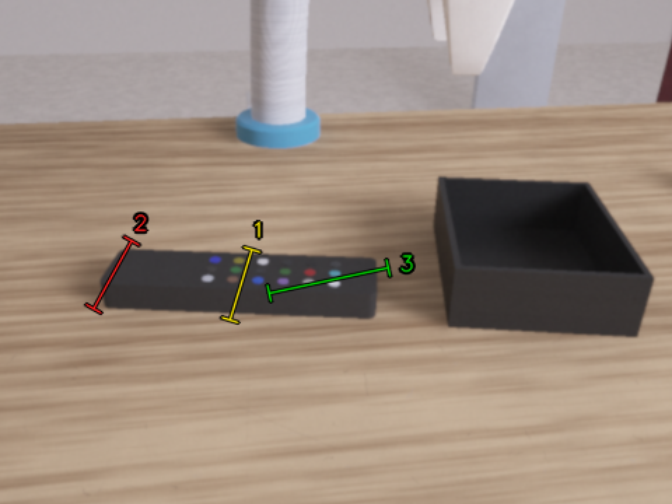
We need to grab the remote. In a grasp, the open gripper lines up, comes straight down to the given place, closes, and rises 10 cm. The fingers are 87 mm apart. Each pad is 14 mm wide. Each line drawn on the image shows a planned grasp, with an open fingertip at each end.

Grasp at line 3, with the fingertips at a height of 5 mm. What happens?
A finger hits the remote on the way in.
